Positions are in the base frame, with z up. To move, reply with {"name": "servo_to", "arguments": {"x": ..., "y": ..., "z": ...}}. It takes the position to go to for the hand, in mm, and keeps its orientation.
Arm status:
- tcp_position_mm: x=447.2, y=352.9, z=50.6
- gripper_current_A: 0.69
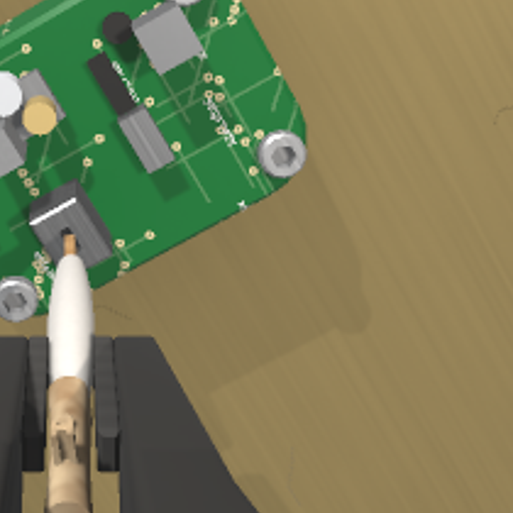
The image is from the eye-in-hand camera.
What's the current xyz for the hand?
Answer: x=447.2, y=352.9, z=50.6
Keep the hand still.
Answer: {"name": "servo_to", "arguments": {"x": 447.2, "y": 352.9, "z": 50.6}}
